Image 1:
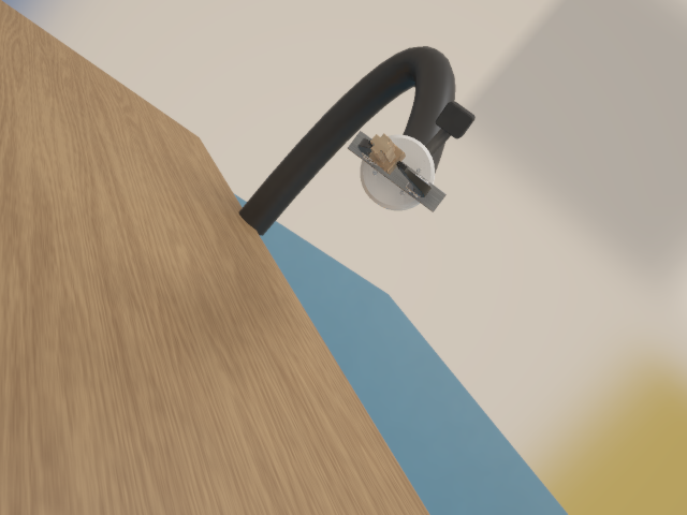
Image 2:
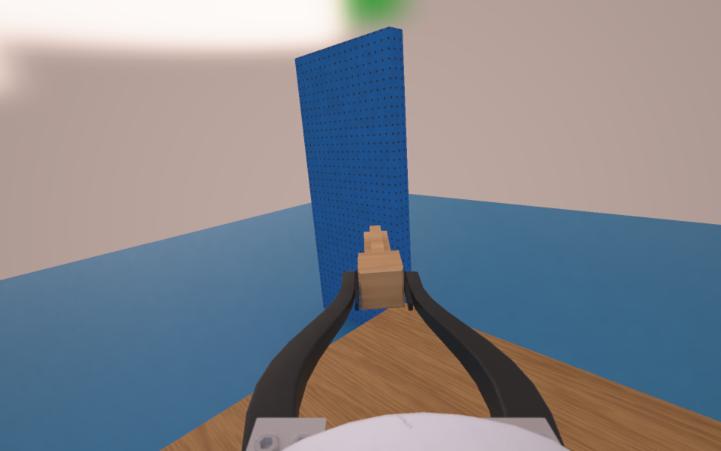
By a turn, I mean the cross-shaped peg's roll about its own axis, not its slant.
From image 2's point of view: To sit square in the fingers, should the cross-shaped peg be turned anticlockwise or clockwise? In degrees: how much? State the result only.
4° clockwise
